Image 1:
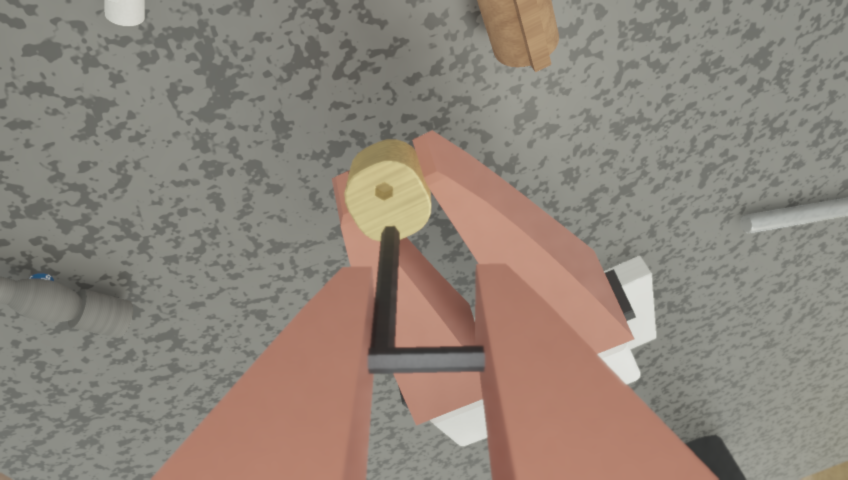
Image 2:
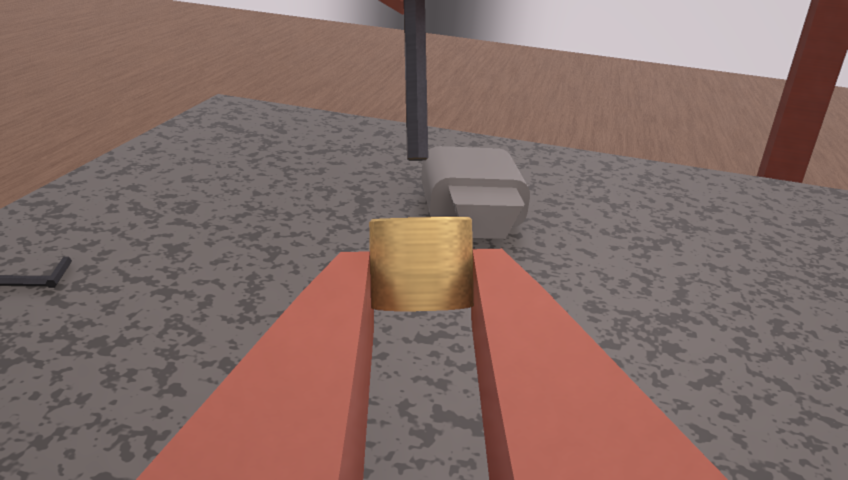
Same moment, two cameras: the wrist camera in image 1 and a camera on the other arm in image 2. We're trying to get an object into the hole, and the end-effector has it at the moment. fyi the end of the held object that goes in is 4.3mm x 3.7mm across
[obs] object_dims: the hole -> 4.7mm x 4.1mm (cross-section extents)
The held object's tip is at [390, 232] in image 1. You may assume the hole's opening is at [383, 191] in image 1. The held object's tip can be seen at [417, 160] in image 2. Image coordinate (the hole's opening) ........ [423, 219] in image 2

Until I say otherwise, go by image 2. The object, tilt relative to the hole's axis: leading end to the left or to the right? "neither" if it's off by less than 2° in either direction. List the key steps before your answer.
Leading end at [417, 160]
20 mm back along its center line: [415, 49]
If it were straight, that would be at [415, 49]
The difference has a component of 0.0 px to the left
At about 5.54 px/mm, that's 0.0 / 5.54 = 0.0 mm
Its back end leans asin(0.0 / 20) = 0° that way
So: neither

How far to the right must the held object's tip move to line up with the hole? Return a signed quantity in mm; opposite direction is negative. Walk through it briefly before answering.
Leading end at [417, 160], hole at [423, 219]
Gap along the axis ≈ 10.6 mm
Pushed straight in, it lands at [418, 218]
Its miss has a component of 4.5 px to the left
Scale that way ≈ 5.42 px/mm
Offset = 4.5 / 5.42 = 0.8 mm
So: 0.8

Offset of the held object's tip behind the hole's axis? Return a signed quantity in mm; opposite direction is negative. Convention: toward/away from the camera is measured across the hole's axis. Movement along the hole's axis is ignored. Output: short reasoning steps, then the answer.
Image 2: leading end at [417, 160], hole at [423, 219]
Image 1: leading end at [390, 232], hole at [383, 191]
Let g be the gap along the axis, d the offset away from image 2's camera, and s the offset to the right in image 2
s ≈ -0.8 mm
In image 2 it looks 10.7 mm out along the axis: 1.0 g - 0.02 d = 10.7
In image 1 it looks 8.9 mm out along the axis: 0.39 g - 0.77 d - 0.5 s = 8.9
Solving: g = 10.6 mm, d = -5.7 mm
So: -5.7
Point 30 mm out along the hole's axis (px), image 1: [377, 251]
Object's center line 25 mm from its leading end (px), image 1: [386, 289]
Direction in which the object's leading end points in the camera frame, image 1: [0.00, -0.44, 0.90]
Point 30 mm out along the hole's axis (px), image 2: [420, 60]
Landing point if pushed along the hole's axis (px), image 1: [392, 213]
